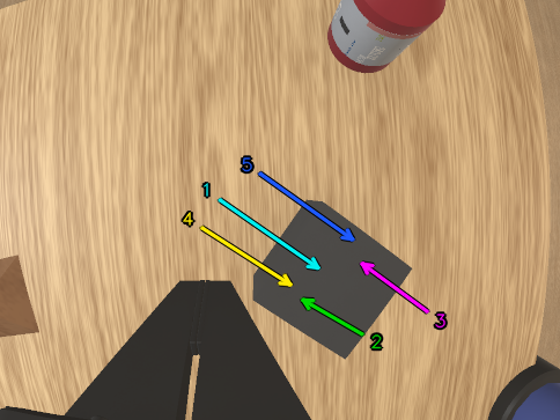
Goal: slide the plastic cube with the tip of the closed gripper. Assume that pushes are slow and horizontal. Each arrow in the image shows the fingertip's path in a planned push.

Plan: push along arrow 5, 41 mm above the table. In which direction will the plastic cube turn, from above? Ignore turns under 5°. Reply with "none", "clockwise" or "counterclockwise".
clockwise

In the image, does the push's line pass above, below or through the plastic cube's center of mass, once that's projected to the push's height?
Above it
